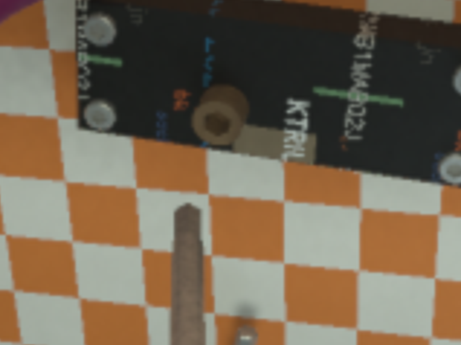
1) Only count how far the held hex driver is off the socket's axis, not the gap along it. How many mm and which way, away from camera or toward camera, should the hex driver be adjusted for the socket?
9.3 mm away from the camera.

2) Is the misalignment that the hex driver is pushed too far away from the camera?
No

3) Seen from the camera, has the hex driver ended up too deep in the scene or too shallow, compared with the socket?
Too shallow

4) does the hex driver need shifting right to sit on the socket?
no

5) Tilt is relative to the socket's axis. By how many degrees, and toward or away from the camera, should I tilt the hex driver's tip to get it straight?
10 degrees, toward the camera.

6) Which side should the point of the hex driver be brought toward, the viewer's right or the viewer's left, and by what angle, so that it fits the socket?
The viewer's right, 11°
